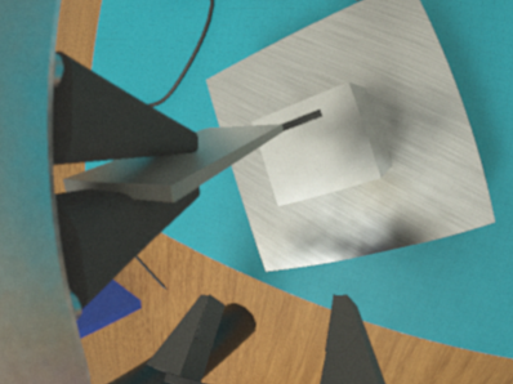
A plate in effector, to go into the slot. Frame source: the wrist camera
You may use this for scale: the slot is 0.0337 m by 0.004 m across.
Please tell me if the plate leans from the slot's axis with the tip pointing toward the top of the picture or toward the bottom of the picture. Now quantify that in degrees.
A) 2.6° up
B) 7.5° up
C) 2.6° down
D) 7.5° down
B

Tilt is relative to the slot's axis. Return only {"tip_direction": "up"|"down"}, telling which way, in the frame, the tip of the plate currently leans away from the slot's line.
{"tip_direction": "up"}

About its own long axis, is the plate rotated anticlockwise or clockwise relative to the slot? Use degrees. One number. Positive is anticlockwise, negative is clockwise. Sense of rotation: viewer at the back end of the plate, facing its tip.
-17.3

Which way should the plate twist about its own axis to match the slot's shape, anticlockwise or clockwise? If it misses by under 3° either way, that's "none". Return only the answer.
anticlockwise

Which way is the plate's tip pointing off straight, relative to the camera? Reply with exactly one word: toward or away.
away

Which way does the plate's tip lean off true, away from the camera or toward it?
Away

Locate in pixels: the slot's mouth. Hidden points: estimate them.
(291, 123)

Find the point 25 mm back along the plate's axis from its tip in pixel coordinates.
(216, 142)

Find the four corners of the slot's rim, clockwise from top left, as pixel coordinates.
(263, 130), (319, 108), (322, 116), (265, 137)

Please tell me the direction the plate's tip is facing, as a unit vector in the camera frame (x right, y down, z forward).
[0.31, -0.16, 0.94]

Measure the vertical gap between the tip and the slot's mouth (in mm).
40.9 mm

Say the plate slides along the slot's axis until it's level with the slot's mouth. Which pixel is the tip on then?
(287, 126)

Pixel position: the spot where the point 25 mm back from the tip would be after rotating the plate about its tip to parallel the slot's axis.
(203, 133)
